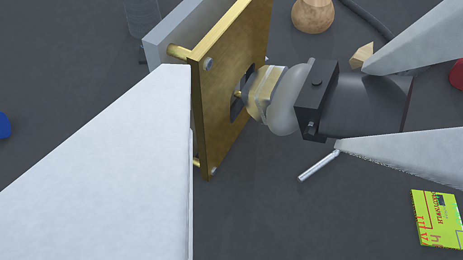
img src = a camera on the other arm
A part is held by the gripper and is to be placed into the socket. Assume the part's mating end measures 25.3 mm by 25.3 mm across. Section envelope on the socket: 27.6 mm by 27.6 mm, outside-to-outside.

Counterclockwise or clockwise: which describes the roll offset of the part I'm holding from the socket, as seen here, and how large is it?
Counterclockwise, 5°.
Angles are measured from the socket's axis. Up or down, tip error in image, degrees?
Down 14°
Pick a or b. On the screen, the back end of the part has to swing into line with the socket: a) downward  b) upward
a
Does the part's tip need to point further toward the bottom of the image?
No
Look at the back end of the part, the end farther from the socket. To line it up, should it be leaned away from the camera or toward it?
Away
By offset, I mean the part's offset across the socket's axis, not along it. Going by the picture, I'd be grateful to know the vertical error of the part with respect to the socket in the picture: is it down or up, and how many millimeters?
Up, 2.0 mm
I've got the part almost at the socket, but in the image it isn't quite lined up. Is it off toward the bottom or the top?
top
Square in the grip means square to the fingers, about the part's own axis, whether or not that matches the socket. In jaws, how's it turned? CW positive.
+24°
